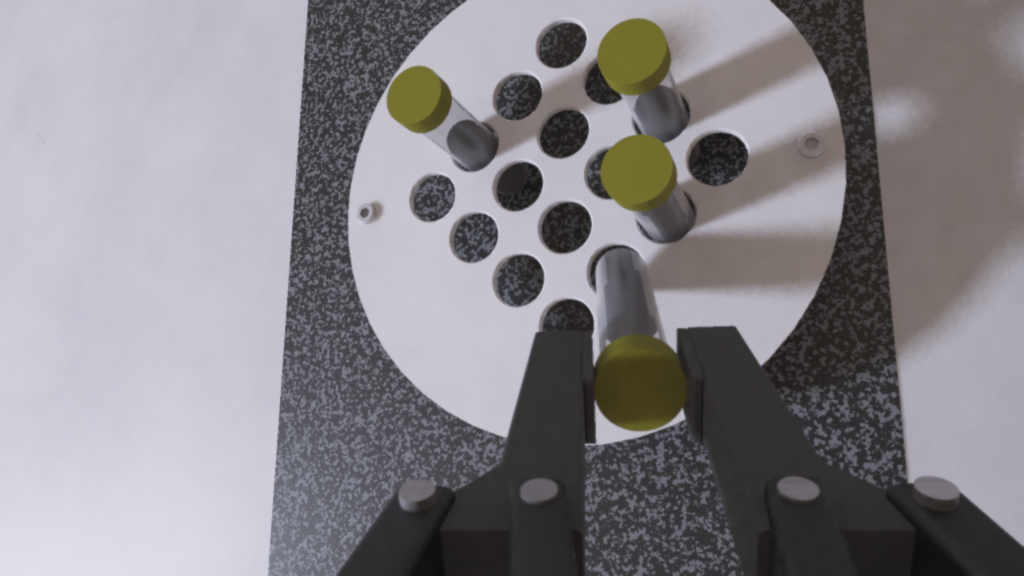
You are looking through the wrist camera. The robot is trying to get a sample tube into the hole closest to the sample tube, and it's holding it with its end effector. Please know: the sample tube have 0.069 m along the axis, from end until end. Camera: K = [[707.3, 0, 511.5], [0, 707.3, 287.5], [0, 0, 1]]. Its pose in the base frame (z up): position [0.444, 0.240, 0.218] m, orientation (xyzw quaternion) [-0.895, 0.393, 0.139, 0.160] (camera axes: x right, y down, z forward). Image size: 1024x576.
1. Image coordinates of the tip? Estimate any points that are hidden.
(621, 271)

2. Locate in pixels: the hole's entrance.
(615, 270)

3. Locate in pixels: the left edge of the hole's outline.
(587, 273)

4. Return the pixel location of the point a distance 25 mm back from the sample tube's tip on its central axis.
(626, 304)

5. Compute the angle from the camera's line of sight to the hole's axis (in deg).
18

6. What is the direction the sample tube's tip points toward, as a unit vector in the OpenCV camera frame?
[0.10, -0.33, 0.94]

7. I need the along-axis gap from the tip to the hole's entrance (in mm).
6.4

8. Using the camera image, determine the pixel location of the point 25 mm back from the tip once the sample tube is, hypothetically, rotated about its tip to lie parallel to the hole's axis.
(596, 250)

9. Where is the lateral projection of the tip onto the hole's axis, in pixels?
(610, 266)

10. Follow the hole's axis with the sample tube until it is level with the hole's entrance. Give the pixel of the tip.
(626, 276)

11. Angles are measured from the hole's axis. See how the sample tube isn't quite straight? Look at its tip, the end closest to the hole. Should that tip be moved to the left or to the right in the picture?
Right

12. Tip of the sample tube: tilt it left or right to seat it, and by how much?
Right by 13°

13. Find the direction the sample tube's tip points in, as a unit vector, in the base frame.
[0.20, 0.52, -0.83]

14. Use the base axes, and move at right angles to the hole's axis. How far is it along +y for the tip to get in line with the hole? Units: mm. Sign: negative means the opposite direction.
3.4

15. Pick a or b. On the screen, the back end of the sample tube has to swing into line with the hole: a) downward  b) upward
b

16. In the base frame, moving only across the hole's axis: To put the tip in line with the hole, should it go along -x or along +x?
-x

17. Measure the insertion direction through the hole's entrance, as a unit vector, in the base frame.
[0.00, 0.00, -1.00]

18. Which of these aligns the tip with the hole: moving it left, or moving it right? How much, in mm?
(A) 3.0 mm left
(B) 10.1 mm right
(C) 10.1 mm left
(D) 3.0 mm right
A

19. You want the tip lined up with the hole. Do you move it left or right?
Left

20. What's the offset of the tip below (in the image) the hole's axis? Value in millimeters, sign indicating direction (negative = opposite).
1.7

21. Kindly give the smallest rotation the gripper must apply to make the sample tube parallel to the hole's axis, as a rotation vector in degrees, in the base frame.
[-32, 12, 0]

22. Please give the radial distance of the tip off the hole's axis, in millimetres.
3.5
